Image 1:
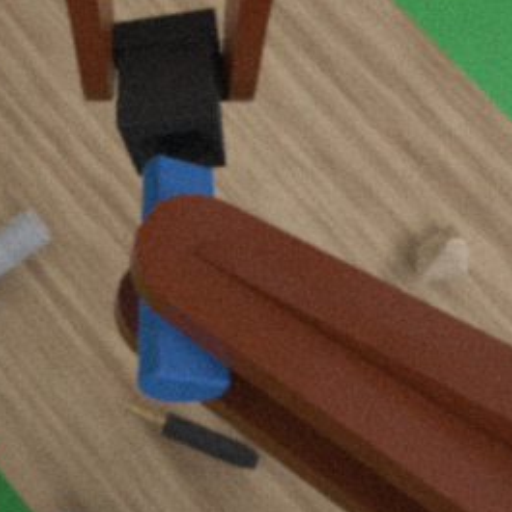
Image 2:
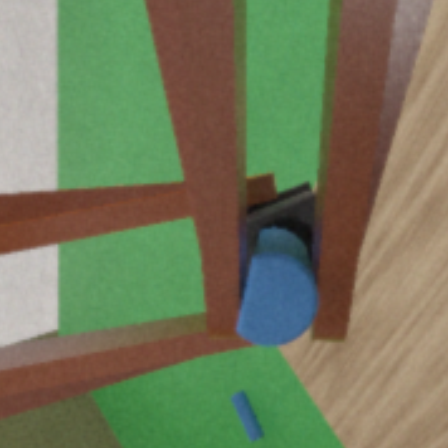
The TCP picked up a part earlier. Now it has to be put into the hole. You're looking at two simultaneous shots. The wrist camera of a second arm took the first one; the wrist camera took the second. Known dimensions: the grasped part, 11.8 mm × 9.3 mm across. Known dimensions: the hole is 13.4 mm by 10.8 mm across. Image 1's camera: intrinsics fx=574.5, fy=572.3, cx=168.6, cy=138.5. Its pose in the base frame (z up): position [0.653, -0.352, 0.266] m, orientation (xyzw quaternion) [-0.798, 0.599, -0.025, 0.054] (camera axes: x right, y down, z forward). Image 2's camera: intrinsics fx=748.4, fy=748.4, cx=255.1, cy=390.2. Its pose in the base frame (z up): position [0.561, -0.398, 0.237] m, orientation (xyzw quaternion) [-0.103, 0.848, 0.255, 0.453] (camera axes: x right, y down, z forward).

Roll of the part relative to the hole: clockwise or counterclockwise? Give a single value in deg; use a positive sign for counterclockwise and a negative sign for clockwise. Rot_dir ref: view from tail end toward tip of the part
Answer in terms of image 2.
-34
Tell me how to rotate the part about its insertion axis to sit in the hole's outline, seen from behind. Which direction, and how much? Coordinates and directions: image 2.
Counterclockwise, 34 degrees
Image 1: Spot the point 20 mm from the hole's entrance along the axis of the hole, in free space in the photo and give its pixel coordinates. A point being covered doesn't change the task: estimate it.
(178, 251)
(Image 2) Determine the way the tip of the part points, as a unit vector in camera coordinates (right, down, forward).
[0.03, -0.29, 0.96]
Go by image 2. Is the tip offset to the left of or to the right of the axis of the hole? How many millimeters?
3 mm left
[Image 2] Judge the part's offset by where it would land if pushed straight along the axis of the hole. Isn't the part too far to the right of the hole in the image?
No
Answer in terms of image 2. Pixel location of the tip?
(274, 263)
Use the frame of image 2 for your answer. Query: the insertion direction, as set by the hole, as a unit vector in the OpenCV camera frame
[-0.07, -0.26, 0.96]
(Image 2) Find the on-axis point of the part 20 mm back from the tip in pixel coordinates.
(272, 282)
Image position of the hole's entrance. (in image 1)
(174, 148)
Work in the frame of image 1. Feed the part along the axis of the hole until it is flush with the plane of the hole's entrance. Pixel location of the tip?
(176, 137)
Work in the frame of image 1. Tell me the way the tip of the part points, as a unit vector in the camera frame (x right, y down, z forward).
[-0.01, -0.75, 0.66]
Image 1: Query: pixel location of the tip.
(177, 171)
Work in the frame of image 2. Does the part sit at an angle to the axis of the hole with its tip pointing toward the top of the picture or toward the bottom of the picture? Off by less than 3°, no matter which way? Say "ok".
ok
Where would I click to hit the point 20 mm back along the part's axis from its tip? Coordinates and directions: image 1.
(180, 279)
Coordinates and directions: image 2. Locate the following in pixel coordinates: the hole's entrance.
(288, 257)
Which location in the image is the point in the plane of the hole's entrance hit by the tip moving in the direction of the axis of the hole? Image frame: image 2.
(270, 259)
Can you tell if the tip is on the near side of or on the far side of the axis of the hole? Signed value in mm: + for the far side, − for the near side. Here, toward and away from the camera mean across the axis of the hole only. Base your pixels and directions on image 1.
-3
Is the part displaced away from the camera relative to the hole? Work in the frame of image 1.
No
